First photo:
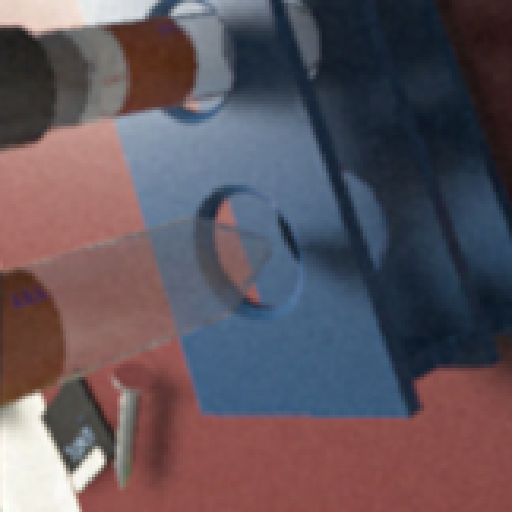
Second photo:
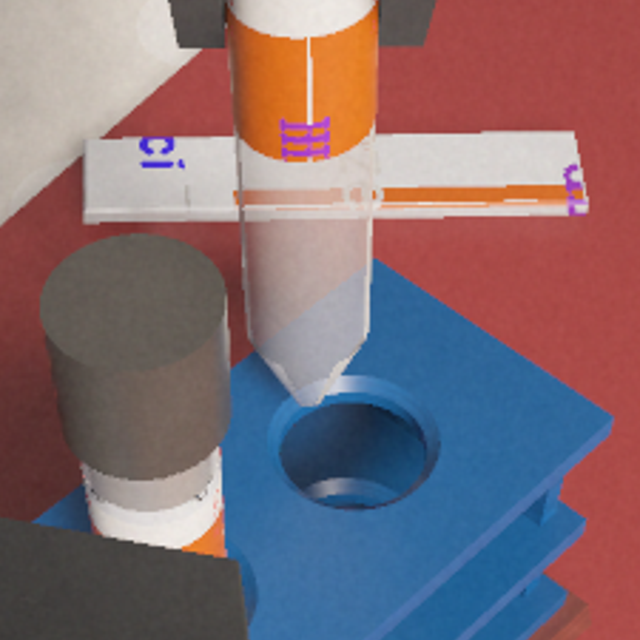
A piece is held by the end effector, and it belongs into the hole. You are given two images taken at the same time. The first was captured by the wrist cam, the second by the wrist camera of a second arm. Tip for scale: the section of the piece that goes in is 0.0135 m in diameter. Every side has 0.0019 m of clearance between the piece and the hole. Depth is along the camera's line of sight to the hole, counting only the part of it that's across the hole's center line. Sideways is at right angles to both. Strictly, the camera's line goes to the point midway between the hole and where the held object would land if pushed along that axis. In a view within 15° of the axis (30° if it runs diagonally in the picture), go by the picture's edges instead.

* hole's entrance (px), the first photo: (245, 253)
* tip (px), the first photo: (262, 247)
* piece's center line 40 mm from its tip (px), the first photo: (33, 326)
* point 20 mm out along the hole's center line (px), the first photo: (146, 289)
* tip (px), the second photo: (308, 395)
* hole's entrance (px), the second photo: (353, 440)
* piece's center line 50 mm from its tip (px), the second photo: (302, 33)
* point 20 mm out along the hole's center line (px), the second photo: (359, 322)
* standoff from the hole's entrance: 3.3 mm
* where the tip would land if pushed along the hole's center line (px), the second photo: (308, 414)
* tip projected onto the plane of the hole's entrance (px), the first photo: (277, 241)
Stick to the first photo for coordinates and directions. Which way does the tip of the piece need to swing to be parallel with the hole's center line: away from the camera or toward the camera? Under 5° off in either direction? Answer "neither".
neither
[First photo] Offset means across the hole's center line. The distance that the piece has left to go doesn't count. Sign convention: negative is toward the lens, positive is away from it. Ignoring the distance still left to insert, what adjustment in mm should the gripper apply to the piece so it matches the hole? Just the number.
6.6
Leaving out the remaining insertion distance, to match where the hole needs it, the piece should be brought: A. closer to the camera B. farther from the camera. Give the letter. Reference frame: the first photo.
B
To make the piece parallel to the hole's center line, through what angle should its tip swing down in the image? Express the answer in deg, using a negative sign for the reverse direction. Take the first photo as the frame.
-1
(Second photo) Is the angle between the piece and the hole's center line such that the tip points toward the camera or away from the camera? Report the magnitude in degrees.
0°
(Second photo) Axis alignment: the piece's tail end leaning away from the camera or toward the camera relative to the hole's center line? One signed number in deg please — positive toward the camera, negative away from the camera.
0
